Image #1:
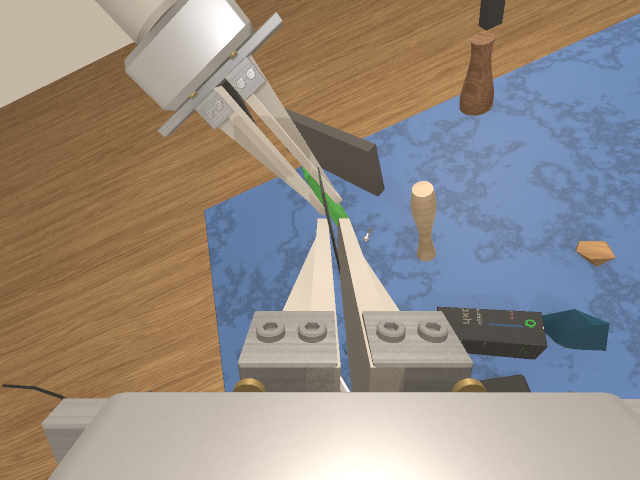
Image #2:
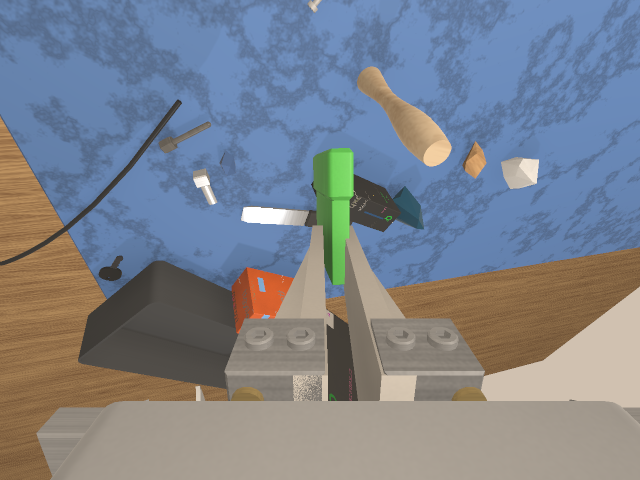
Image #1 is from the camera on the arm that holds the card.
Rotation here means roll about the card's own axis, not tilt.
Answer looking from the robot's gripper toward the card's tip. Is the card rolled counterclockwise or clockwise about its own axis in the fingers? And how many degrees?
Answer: Counterclockwise, 13°
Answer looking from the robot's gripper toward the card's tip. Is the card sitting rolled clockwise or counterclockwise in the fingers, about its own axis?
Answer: Counterclockwise
